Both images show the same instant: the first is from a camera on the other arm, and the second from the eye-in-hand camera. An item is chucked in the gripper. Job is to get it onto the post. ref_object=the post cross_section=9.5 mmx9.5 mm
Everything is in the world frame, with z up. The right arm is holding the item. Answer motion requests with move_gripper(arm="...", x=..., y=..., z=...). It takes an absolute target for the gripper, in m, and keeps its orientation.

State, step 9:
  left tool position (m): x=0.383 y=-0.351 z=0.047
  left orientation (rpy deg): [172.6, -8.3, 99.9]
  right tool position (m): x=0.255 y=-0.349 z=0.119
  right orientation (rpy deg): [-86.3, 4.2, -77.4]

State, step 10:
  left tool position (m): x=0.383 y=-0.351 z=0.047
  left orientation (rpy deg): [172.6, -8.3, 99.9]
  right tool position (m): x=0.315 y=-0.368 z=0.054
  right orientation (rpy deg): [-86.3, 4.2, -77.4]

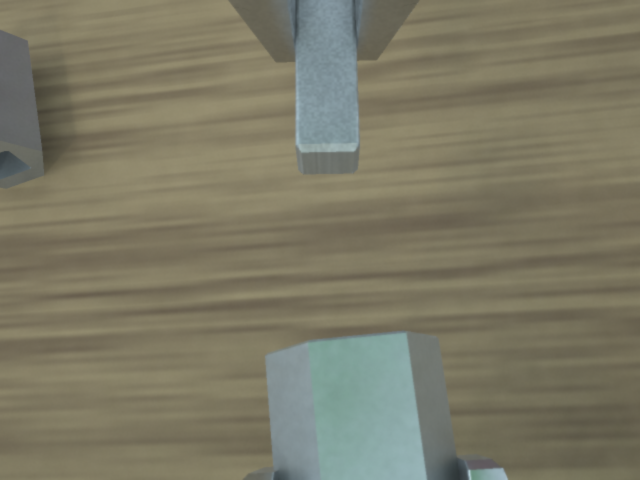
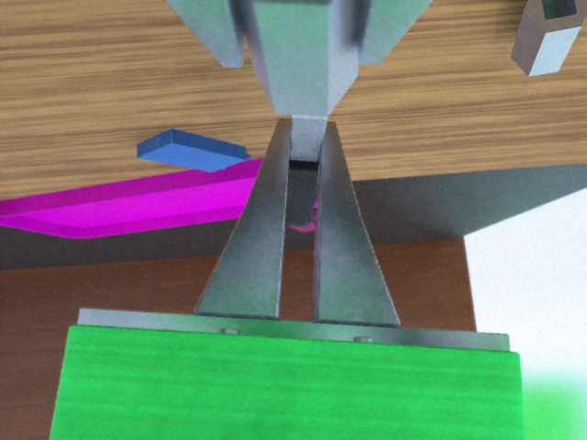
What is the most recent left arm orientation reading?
[172.6, -8.3, 99.9]
